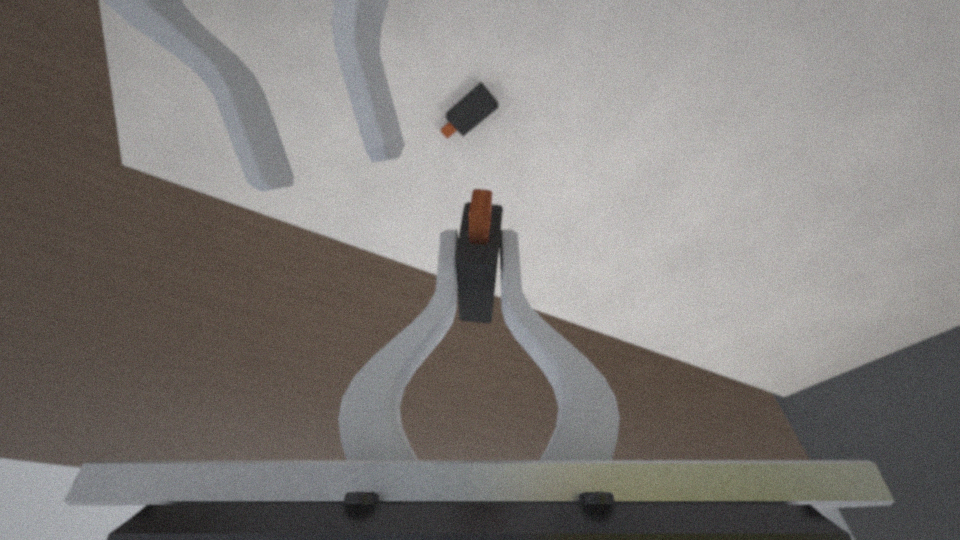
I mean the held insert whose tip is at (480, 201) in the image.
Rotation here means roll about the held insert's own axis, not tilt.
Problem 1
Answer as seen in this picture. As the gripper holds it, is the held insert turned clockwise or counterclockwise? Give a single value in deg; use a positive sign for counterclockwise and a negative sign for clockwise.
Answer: -6
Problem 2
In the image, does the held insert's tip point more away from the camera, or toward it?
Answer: toward
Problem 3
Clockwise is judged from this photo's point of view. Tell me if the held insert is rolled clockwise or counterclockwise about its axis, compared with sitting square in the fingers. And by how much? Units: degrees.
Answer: 6° clockwise
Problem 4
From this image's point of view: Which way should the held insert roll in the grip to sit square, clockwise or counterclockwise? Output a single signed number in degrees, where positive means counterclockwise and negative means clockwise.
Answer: +6
